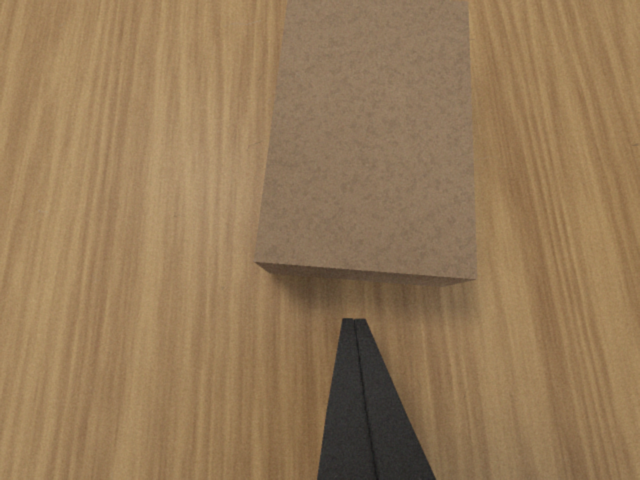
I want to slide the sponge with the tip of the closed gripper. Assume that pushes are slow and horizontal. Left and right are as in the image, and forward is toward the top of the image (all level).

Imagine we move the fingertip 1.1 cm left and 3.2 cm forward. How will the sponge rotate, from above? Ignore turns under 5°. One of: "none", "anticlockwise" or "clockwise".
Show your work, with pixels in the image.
The push goes from (352, 335) to (317, 239).
In the image, it goes mostly up.
The center of mass is at (366, 141). Projected to the push's height, it's at (363, 151).
The push's line passes left of the center of mass.
Pushing up, left of the center of mass, turns it clockwise.
Answer: clockwise

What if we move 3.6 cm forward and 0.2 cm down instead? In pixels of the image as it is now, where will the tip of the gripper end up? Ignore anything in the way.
(349, 230)
